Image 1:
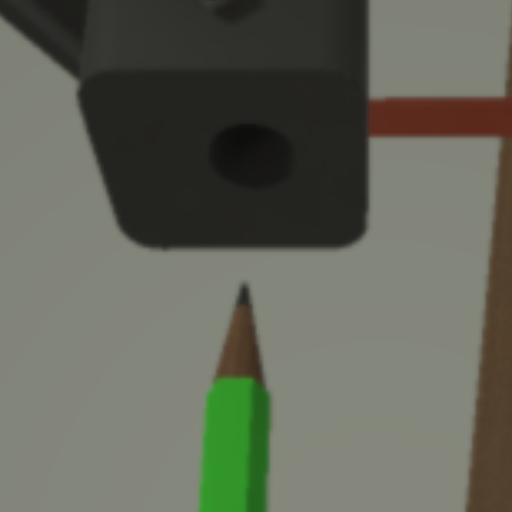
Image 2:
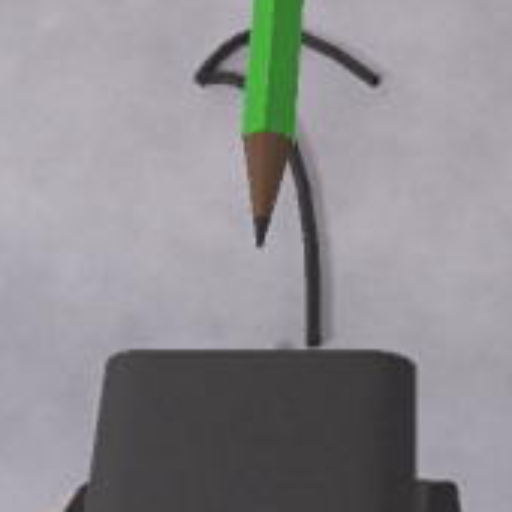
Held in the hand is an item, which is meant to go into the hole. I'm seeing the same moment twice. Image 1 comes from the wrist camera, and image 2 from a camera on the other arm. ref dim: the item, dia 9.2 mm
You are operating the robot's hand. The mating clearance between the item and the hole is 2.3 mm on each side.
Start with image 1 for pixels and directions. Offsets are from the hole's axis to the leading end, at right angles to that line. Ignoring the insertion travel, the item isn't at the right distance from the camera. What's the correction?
Move it farther from the camera.
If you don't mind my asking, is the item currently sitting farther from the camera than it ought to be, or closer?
closer
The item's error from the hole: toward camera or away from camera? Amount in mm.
Toward camera, 2.2 mm.
